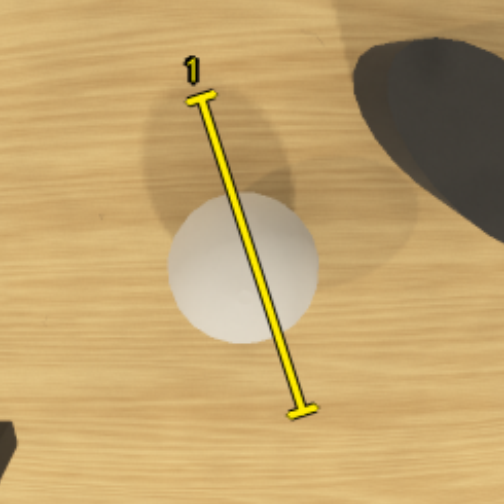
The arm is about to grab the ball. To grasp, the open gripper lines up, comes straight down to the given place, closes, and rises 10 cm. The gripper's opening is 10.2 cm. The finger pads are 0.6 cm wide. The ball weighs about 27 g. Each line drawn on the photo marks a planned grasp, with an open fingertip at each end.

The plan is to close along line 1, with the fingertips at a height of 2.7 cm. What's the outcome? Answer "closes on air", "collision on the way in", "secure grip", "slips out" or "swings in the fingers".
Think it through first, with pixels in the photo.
Open fingertips: [201, 98] and [302, 411]
Way in: clear.
The fingers overlap it by 1.8 cm from their tips.
Width at the pads: 4.2 cm
Once gripped, the pads press on it about 10° from head-on.
Weight: about 27 g
Center of mass: [243, 268], 0.4 cm horizontally from the middle of where it's gripped
The pads can hold that.
Answer: secure grip
